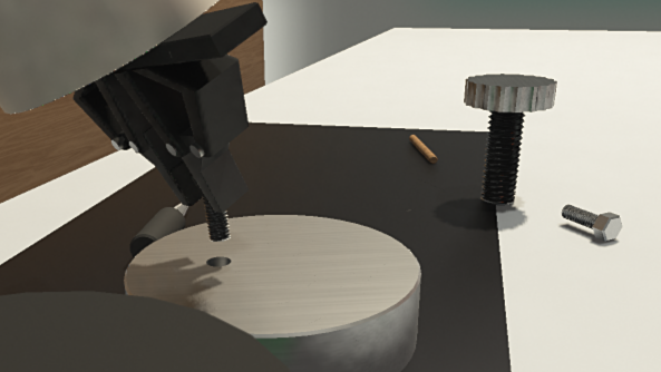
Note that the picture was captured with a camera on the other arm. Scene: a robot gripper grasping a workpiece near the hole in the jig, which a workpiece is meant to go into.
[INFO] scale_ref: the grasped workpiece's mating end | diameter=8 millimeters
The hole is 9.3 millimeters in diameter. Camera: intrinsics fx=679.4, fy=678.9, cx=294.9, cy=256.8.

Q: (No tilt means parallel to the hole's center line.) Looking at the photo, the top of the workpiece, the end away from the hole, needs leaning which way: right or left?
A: right
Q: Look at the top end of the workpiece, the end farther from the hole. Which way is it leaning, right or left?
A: Left
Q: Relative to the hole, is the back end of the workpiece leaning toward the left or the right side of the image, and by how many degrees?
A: Toward the left side, 5 degrees
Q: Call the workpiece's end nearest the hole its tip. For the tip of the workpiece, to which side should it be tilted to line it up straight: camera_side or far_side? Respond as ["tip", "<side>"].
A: ["tip", "far_side"]
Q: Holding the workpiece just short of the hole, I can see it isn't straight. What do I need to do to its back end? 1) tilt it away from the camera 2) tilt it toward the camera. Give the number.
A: 2
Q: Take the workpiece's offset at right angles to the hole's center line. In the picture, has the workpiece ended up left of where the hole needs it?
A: No
